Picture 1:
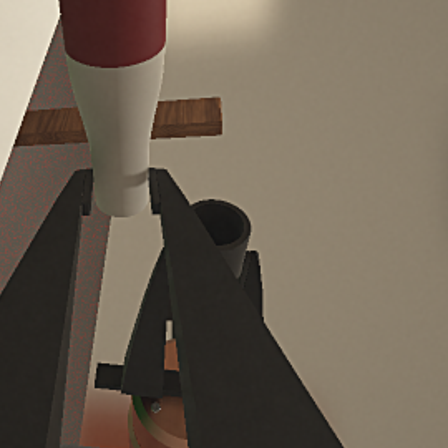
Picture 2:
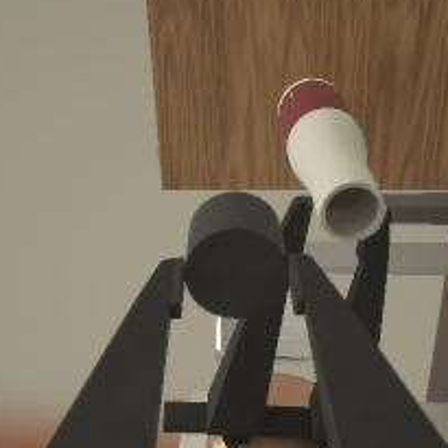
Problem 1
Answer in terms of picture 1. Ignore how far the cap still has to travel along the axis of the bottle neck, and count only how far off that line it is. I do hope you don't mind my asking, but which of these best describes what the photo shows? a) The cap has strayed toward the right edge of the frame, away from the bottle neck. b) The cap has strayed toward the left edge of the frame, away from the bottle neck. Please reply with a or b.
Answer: a
